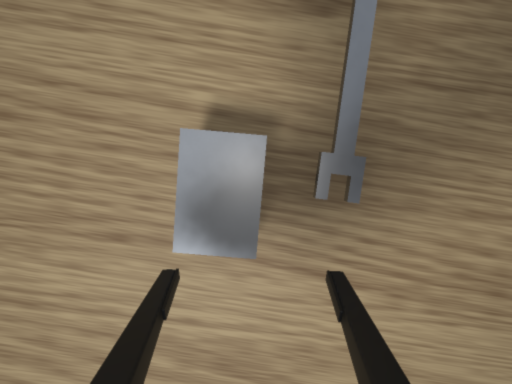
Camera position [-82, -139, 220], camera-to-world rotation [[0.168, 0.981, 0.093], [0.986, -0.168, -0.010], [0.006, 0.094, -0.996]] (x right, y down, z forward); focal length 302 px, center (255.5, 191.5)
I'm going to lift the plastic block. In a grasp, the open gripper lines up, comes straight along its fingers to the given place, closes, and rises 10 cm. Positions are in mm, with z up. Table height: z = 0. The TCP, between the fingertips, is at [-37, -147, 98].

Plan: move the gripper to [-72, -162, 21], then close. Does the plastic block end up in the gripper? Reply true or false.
true

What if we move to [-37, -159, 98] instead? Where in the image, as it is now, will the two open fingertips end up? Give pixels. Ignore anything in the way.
[152, 277] and [299, 279]

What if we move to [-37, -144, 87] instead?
[193, 263] and [327, 264]

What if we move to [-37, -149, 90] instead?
[180, 267] and [317, 268]

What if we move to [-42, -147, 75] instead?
[189, 246] and [313, 247]

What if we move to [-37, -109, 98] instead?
[270, 258] and [416, 259]

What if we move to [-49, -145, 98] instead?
[180, 244] and [327, 245]

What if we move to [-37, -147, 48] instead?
[200, 242] and [305, 243]
